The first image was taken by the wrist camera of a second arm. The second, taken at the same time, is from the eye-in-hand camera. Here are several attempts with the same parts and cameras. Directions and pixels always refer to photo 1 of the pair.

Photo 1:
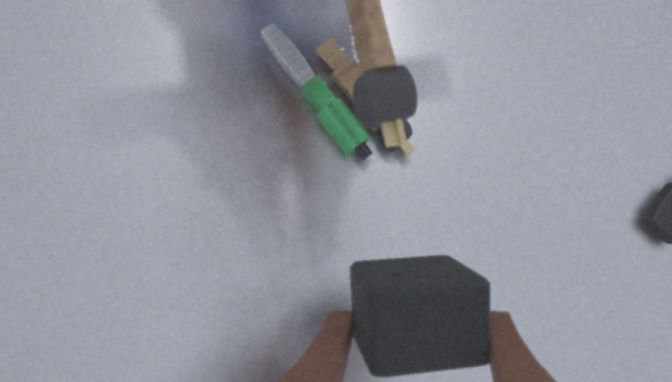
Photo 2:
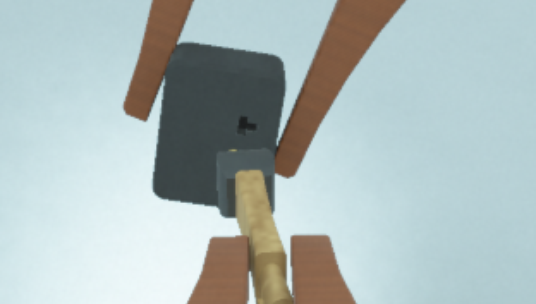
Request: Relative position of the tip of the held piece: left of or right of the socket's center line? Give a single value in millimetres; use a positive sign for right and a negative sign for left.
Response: 1.9
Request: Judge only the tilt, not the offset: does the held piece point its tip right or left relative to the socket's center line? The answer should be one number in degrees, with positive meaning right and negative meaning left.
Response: 11
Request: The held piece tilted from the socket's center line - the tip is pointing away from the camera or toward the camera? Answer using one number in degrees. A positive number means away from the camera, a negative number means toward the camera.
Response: -6
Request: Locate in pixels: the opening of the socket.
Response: (390, 274)
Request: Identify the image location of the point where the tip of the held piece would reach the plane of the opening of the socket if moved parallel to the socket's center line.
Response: (400, 276)

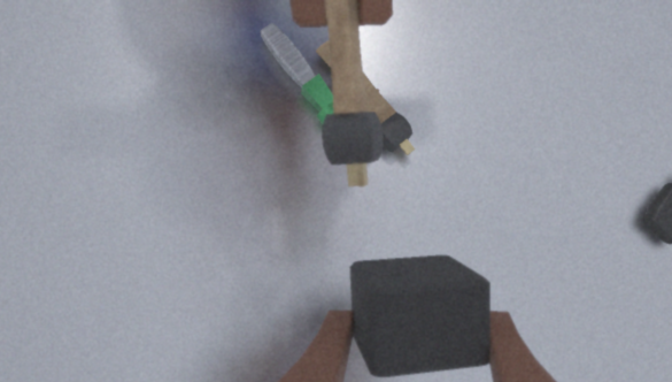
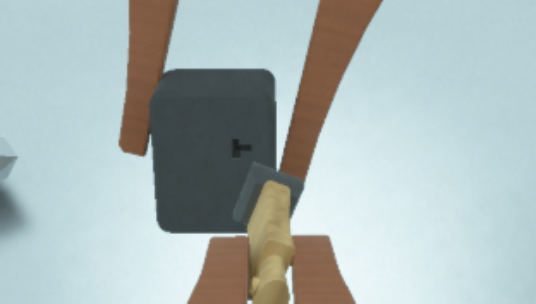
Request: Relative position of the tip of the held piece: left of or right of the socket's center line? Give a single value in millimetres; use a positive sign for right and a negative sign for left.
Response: -6.0
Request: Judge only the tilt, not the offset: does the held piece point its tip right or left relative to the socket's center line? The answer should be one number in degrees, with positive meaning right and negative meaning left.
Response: 2
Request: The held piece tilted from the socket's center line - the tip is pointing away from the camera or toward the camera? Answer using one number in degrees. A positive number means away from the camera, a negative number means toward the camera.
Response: 2
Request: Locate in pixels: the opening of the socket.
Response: (390, 274)
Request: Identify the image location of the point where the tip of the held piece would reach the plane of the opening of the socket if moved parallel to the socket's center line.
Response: (362, 277)

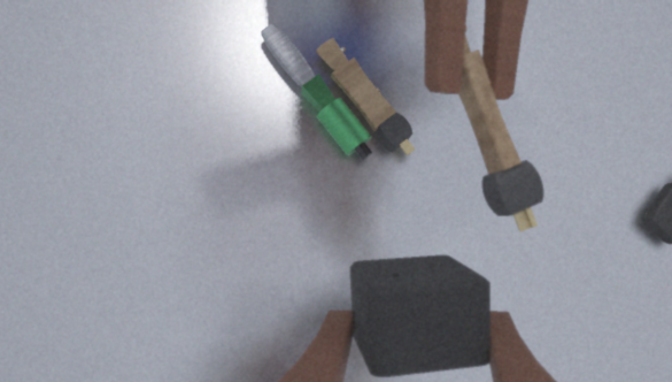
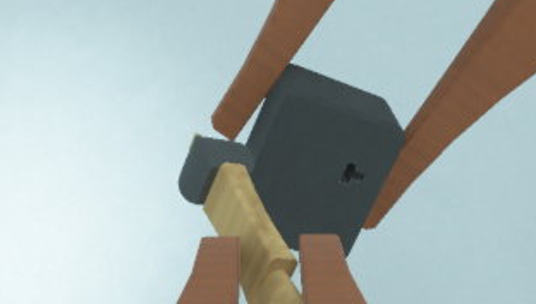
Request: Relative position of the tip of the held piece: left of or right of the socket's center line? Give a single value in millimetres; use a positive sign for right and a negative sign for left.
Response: 29.8
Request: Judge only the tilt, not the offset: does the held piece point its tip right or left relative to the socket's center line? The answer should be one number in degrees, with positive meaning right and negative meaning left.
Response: 21
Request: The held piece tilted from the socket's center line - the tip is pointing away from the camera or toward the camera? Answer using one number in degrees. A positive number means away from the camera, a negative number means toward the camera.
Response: 0
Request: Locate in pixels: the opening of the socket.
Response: (390, 274)
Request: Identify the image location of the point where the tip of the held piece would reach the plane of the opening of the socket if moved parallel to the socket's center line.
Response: (527, 262)

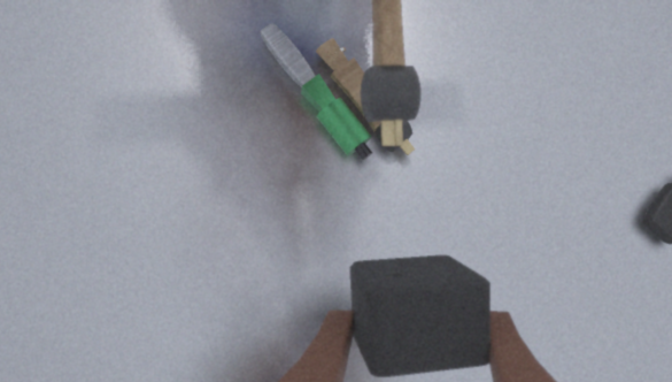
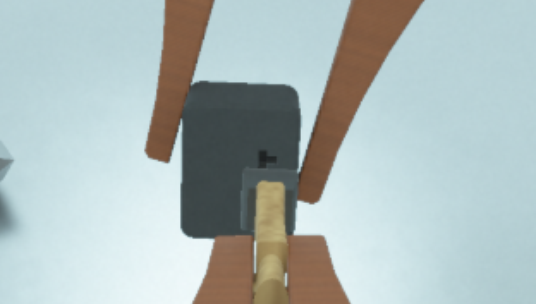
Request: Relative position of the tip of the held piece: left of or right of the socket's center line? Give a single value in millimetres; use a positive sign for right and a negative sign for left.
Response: 1.2
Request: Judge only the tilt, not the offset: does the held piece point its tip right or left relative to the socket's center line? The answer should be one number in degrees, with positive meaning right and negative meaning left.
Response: 0
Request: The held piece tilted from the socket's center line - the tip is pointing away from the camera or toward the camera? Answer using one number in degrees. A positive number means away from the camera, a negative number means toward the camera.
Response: 0
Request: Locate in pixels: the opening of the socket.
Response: (390, 274)
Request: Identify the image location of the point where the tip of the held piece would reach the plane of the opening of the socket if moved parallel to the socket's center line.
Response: (396, 279)
